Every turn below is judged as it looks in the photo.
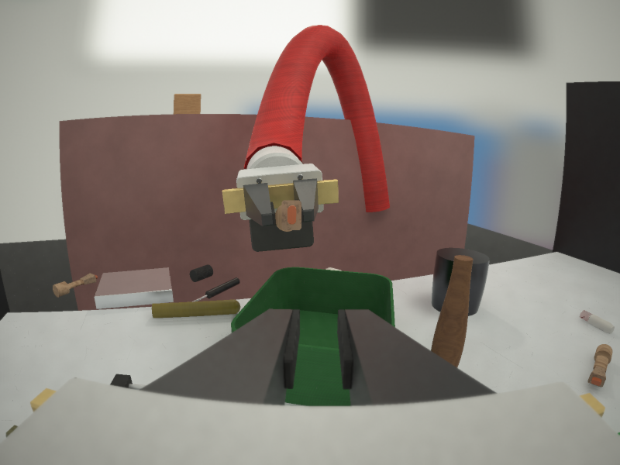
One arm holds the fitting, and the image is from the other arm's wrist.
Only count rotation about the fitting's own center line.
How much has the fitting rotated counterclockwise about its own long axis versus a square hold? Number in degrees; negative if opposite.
-6

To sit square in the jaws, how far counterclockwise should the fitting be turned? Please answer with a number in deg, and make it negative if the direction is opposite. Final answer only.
6
